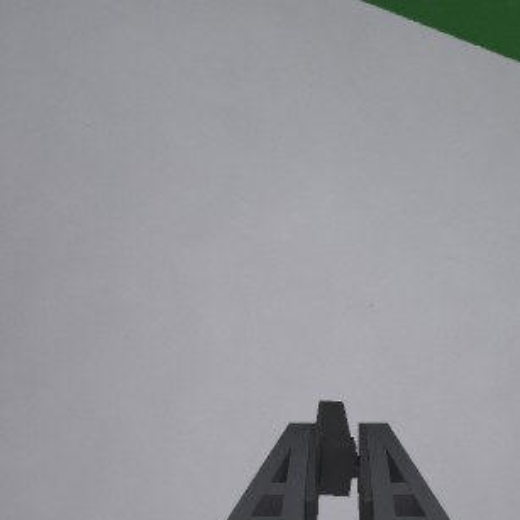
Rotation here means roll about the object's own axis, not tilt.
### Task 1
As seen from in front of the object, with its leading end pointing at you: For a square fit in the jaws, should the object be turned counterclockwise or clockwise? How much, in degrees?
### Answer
clockwise, 7.6 degrees
